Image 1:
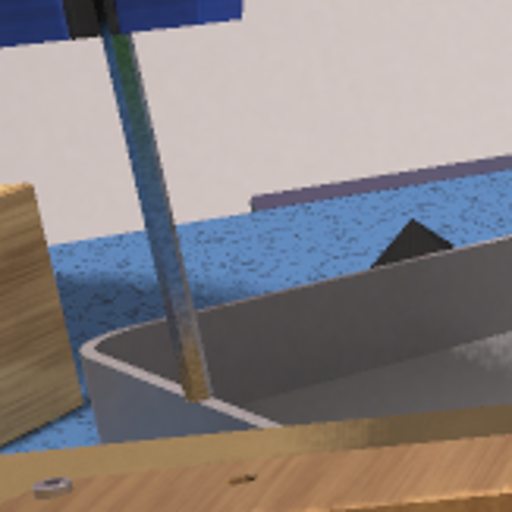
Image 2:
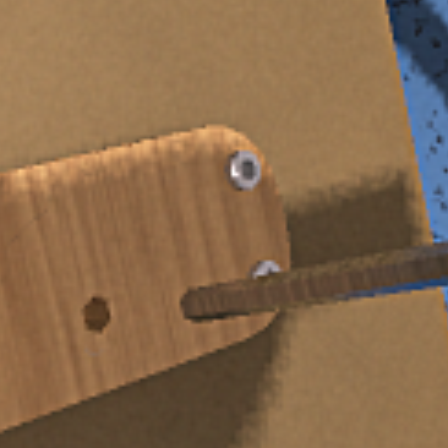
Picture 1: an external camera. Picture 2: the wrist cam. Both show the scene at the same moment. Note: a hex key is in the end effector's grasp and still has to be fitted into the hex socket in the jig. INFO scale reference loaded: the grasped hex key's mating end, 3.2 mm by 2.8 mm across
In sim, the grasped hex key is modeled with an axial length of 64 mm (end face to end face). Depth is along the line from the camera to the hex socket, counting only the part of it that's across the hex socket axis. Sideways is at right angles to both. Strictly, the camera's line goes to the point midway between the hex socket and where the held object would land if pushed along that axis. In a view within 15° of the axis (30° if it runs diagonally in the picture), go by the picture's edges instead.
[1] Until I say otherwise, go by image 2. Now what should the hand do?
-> Tilt the hex key's back end 5.3° toward the bottom of the picture and 2.7° further from the camera, pivoting on its tip. Shift the hex key 0.7 mm toward the bottom of the picture and 2.7 mm nearer to the camera. Then slide it straight in.
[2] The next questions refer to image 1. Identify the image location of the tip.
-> [199, 398]
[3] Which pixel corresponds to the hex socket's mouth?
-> [240, 479]
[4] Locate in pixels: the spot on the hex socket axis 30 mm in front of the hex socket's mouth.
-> [189, 238]
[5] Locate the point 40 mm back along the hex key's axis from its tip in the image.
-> [124, 70]
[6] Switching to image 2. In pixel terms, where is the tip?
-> [191, 306]
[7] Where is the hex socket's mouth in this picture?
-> [98, 314]
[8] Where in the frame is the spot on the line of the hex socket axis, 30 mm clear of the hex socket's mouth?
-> [334, 311]
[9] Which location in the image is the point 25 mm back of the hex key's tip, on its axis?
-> [403, 270]
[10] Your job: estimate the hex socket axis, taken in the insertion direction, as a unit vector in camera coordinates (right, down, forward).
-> [-0.55, 0.07, 0.83]
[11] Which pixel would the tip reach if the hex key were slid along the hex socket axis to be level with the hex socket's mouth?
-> [119, 307]
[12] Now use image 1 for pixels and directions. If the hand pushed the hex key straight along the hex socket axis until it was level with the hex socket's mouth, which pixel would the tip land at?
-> [217, 481]
